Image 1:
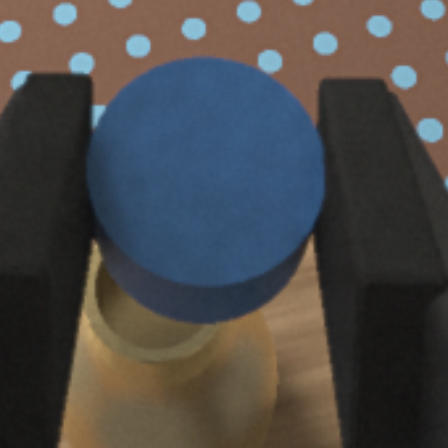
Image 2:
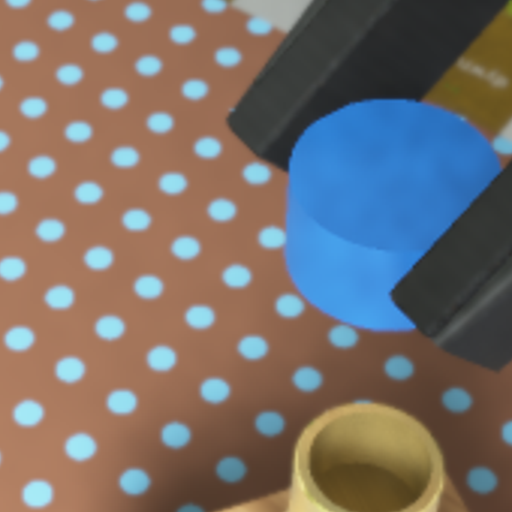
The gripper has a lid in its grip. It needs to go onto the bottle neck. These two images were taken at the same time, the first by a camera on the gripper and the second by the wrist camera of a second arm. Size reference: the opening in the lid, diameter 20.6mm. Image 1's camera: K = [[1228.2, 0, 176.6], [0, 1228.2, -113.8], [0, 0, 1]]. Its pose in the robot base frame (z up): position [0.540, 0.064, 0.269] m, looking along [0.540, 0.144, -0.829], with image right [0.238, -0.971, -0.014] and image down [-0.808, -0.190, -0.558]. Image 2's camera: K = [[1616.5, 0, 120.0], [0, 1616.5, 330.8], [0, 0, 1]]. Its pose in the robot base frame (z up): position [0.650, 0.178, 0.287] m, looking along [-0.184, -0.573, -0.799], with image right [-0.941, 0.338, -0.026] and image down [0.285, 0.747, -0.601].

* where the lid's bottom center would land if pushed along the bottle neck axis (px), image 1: (200, 304)
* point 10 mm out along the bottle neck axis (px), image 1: (153, 262)
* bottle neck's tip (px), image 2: (369, 462)
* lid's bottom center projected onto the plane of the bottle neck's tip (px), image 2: (356, 423)
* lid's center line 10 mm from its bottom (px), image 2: (392, 195)

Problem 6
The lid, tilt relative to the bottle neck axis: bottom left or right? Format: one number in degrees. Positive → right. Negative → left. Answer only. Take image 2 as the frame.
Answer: 1.3

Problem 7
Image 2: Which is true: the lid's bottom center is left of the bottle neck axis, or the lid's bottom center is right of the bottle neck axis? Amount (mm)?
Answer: left, 2.6 mm

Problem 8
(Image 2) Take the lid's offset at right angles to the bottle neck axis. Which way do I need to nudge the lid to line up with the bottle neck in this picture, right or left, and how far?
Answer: Right, 2.6 mm
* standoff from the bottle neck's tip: 35.6 mm
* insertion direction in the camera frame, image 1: [0.01, 0.56, 0.83]
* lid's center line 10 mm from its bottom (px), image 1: (205, 178)
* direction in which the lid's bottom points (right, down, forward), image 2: [0.04, 0.62, 0.78]

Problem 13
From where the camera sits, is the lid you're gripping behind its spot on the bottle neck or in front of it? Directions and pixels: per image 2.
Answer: Behind

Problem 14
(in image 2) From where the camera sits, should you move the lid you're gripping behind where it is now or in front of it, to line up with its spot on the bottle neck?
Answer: In front
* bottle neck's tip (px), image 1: (155, 285)
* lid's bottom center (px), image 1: (201, 212)
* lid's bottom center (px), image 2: (384, 254)
